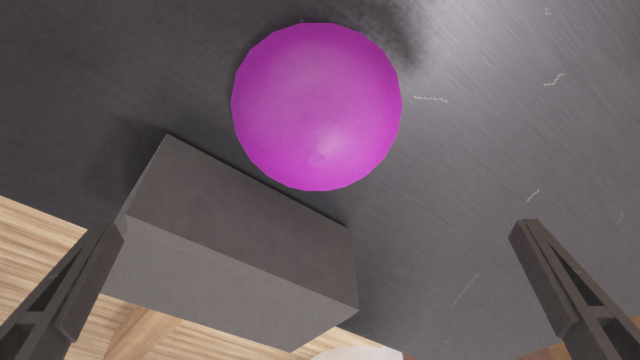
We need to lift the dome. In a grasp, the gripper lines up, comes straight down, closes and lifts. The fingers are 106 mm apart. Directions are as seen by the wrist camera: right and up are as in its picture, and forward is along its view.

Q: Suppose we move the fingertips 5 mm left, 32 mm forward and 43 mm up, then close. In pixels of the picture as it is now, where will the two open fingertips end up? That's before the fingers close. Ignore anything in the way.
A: (155, 98) and (453, 96)

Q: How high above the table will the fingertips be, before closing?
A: 19 mm

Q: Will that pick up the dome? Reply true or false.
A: false
